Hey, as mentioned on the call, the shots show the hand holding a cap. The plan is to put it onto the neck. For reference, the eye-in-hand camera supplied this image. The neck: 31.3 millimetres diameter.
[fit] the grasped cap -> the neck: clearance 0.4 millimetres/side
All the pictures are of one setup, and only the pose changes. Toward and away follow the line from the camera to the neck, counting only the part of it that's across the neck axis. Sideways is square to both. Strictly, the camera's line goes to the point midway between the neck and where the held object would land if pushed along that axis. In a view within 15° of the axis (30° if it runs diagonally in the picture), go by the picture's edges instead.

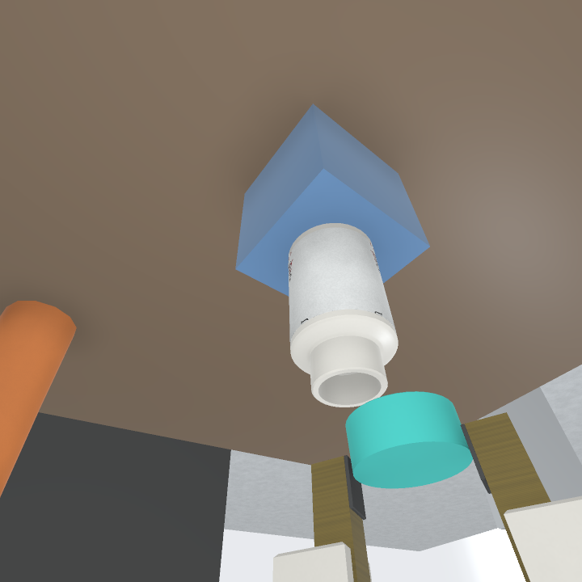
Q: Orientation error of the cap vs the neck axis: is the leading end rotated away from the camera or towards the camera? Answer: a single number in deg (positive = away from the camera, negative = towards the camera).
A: 0
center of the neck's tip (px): (349, 389)
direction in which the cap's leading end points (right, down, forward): [-0.05, -0.70, 0.71]
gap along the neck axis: 23.4 mm

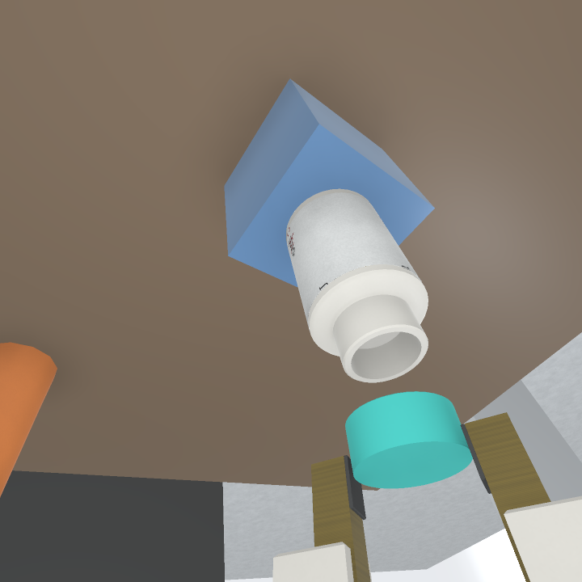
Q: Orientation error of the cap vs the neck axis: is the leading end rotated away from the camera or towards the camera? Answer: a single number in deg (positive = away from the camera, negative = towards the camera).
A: -1
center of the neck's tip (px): (386, 356)
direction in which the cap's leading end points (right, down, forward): [-0.06, -0.70, 0.71]
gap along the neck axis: 19.8 mm

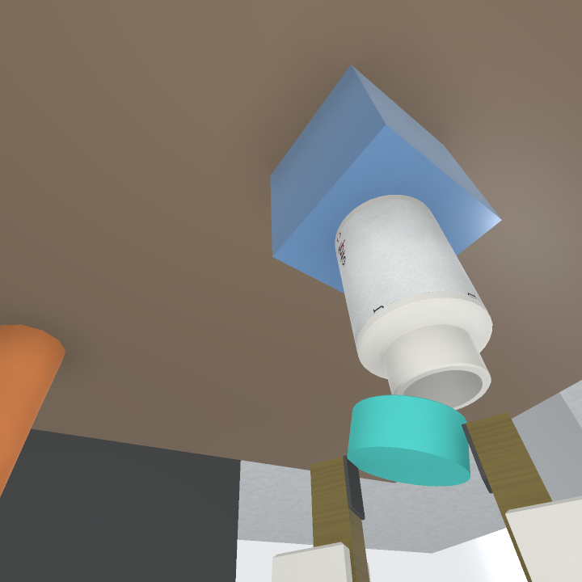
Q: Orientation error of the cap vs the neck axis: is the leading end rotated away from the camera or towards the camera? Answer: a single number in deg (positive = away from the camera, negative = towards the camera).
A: -1
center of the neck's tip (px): (441, 392)
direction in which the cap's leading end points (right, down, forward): [0.21, -0.77, 0.60]
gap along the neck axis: 5.2 mm

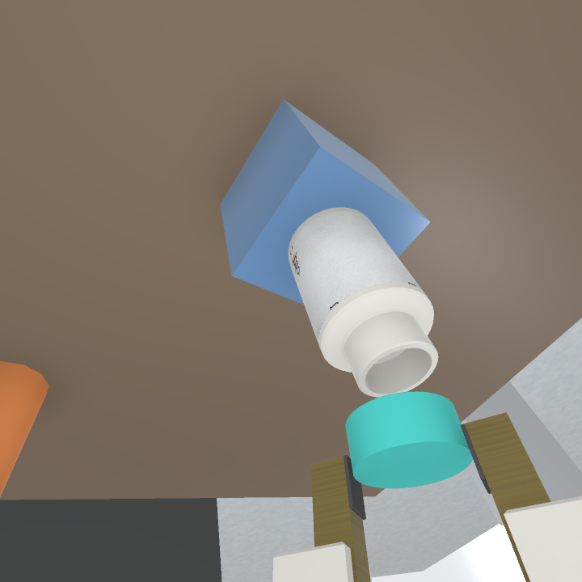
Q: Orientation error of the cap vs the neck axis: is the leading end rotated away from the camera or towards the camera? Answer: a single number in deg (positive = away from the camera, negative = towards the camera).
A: 0
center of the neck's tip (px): (398, 372)
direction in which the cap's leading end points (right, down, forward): [-0.05, -0.70, 0.71]
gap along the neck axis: 17.4 mm
